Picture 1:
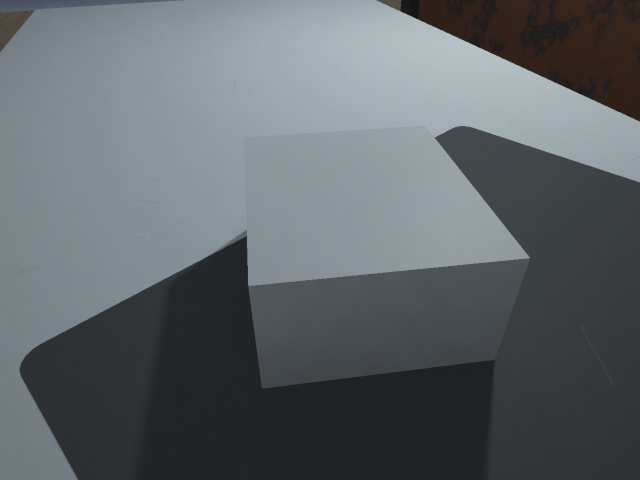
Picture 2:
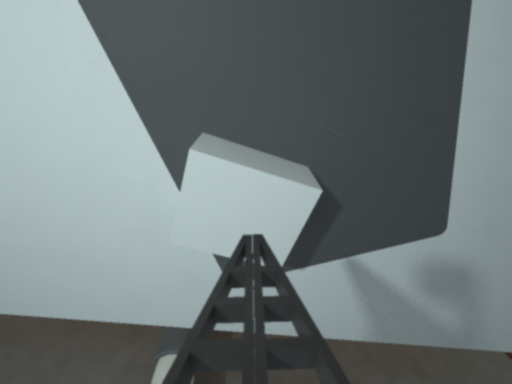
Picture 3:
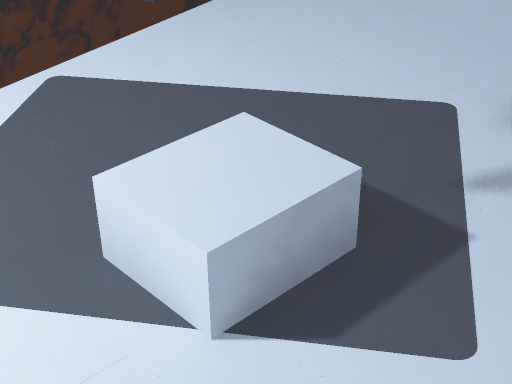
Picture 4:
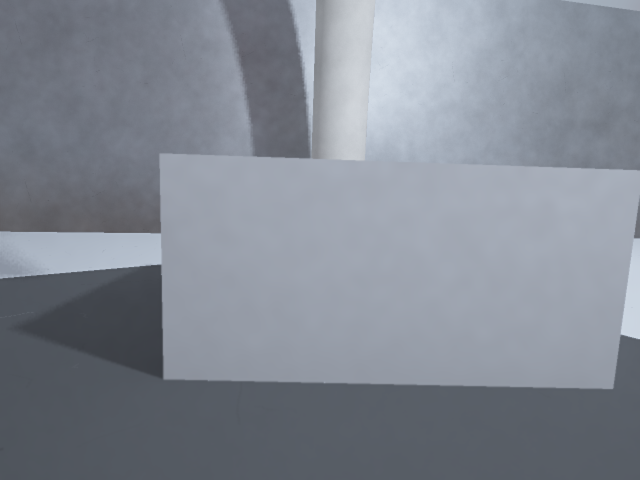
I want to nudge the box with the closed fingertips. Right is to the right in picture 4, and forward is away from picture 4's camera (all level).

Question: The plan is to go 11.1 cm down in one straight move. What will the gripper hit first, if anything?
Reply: The box
